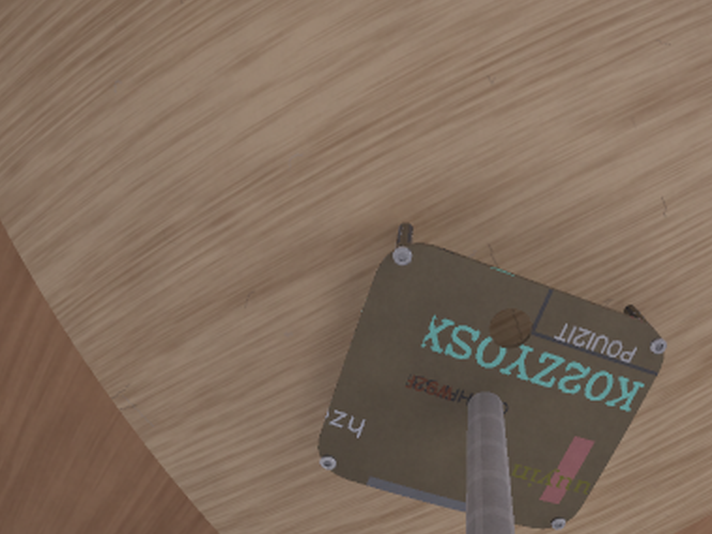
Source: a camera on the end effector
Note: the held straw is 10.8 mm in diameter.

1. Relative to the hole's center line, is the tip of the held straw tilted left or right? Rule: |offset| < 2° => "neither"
Right
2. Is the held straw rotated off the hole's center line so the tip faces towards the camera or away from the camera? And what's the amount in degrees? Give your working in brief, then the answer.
If it were straight, the held straw would be seen about 32° from end-on
It's seen about 28° from end-on
Its rear end leans 32 - 28 = 4° towards the camera, so its tip points away from the camera
So: Away, 4°
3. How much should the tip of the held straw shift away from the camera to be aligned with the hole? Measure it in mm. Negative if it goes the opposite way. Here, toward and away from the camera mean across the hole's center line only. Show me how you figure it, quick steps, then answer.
Tip at (485, 407), hole at (510, 328)
Gap along the axis ≈ 9.2 mm
Pushed straight in, it lands at (482, 392)
Its miss has a component of 55.5 px away from the camera
Scale that way ≈ 2.81 px/mm
Offset = 55.5 / 2.81 = 19.8 mm
So: -19.8
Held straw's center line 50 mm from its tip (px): (489, 504)
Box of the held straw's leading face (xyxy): [467, 391, 502, 422]
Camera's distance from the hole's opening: 18.8 cm
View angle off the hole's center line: 25°
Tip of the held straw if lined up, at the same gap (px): (514, 341)
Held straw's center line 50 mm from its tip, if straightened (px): (504, 513)
